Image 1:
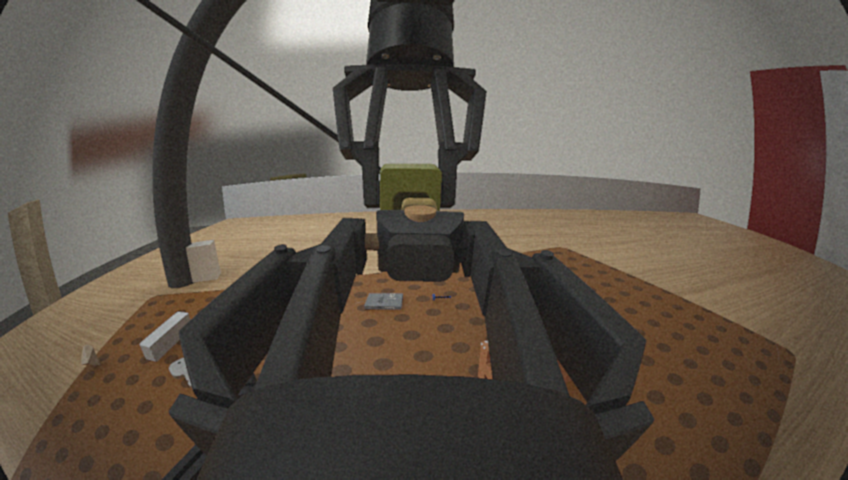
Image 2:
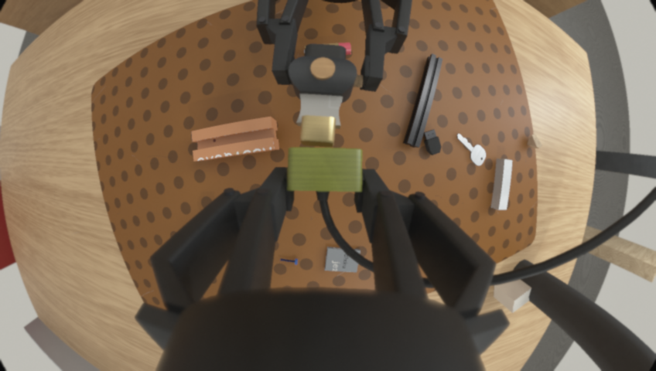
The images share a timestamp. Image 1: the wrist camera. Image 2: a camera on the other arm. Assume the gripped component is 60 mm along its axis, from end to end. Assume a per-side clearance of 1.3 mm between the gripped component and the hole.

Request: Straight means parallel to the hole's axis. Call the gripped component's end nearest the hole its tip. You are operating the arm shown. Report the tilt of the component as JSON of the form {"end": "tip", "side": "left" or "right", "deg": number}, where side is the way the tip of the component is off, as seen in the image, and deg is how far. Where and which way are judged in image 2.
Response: {"end": "tip", "side": "left", "deg": 3}
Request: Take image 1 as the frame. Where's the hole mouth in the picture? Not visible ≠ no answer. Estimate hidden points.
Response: [411, 211]
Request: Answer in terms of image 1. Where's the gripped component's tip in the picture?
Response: [418, 214]
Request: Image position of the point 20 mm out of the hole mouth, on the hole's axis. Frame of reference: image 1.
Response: [413, 222]
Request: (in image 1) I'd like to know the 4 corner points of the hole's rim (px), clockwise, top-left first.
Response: [393, 193], [430, 193], [429, 228], [393, 228]
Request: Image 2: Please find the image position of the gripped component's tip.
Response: [317, 144]
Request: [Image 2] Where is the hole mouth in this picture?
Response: [323, 154]
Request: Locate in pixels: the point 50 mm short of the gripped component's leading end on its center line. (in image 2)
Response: [324, 64]
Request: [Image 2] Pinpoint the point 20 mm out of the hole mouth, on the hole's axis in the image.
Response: [324, 119]
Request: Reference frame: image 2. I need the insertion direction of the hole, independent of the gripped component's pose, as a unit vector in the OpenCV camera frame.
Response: [-0.02, 1.00, 0.01]
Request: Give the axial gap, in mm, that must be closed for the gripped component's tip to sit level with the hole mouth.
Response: 5.6 mm
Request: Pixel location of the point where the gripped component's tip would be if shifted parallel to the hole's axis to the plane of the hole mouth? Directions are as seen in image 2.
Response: [316, 154]
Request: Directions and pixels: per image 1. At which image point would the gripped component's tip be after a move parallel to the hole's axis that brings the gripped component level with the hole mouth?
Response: [418, 211]
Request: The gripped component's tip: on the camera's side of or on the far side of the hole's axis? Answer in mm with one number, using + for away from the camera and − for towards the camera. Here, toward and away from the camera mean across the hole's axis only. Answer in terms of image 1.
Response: 0.7
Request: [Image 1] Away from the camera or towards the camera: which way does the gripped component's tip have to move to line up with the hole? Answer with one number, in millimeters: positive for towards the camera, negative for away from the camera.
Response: 0.7
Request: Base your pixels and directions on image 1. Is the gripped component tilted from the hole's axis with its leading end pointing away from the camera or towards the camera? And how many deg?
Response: away, 1°
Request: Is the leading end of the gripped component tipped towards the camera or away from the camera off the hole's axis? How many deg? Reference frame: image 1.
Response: away, 1°
